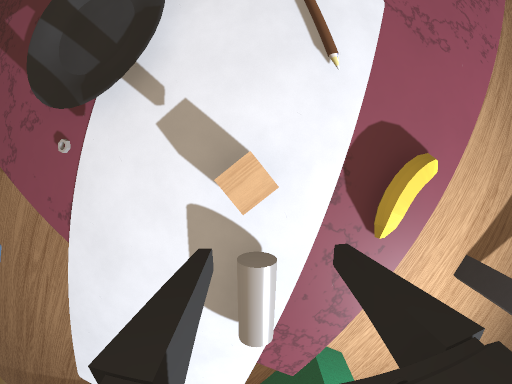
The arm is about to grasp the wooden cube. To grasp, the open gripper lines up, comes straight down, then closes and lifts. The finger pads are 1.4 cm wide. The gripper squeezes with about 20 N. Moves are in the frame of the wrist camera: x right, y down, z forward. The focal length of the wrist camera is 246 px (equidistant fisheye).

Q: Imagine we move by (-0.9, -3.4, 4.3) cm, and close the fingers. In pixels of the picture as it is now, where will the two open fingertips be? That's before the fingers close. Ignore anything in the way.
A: (209, 198) and (305, 197)

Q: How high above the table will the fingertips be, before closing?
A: 2.8 cm

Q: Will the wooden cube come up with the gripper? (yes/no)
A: no

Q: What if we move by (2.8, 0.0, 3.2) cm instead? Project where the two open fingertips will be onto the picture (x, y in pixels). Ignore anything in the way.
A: (259, 247) and (355, 242)

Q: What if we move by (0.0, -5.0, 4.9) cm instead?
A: (223, 177) and (315, 175)

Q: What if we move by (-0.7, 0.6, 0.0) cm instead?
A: (201, 268) and (322, 264)

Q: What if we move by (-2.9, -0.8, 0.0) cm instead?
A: (165, 243) and (286, 242)

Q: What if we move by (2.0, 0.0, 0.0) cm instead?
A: (246, 259) and (363, 252)

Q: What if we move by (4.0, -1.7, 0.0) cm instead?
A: (282, 231) and (391, 224)

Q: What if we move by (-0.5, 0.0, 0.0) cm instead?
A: (204, 258) and (325, 254)
